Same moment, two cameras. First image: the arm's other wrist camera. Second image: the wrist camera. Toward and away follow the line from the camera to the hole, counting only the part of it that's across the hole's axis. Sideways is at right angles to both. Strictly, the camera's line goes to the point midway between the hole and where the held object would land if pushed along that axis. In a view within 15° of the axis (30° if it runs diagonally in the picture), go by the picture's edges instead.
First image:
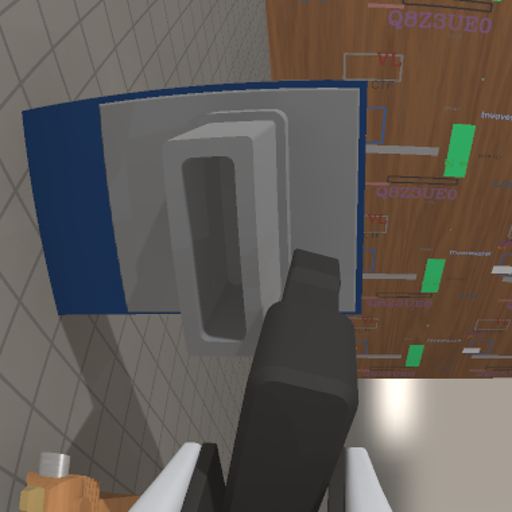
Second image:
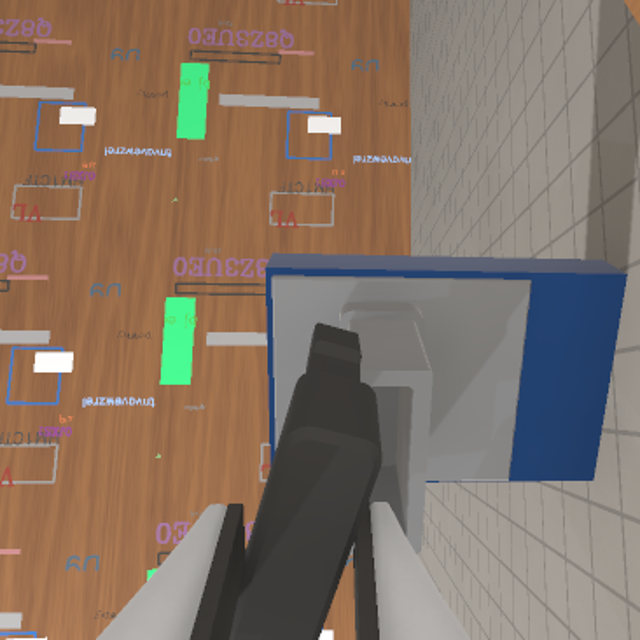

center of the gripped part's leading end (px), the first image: [296, 328]
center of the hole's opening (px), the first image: [214, 255]
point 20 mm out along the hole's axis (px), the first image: [181, 306]
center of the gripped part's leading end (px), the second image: [315, 401]
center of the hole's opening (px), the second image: [387, 467]
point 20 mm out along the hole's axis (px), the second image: [396, 539]
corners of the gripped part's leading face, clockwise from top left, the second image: [316, 321], [359, 333], [313, 474], [273, 464]
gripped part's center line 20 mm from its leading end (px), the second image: [307, 464]
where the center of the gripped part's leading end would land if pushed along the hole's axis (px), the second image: [315, 400]
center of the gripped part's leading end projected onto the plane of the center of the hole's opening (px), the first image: [296, 328]
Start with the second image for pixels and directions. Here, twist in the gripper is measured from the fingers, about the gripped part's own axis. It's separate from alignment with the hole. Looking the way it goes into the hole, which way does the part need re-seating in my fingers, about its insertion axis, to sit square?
Counterclockwise
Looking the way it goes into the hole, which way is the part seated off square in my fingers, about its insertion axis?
Clockwise
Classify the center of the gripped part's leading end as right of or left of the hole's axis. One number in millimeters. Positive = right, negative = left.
-13
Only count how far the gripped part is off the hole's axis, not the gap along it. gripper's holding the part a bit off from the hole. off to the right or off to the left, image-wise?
to the left
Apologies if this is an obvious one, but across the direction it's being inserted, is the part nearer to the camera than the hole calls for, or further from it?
nearer
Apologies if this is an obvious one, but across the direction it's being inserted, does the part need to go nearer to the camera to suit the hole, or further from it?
further
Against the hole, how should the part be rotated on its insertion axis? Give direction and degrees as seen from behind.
Anticlockwise 16°
